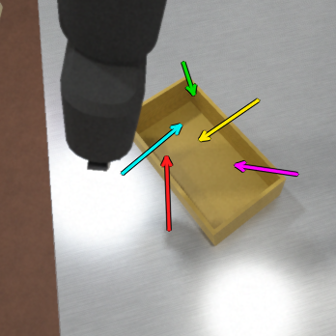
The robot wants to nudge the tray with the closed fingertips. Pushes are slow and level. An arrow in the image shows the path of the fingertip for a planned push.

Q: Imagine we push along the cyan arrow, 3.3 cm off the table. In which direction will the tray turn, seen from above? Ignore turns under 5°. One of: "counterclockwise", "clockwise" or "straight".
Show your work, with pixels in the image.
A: The push goes from (122, 173) to (180, 125).
In the image, it goes mostly right.
The center of mass is at (201, 158). Projected to the push's height, it's at (199, 151).
The push's line passes above the center of mass.
Pushing right, above the center of mass, turns it clockwise.
Answer: clockwise
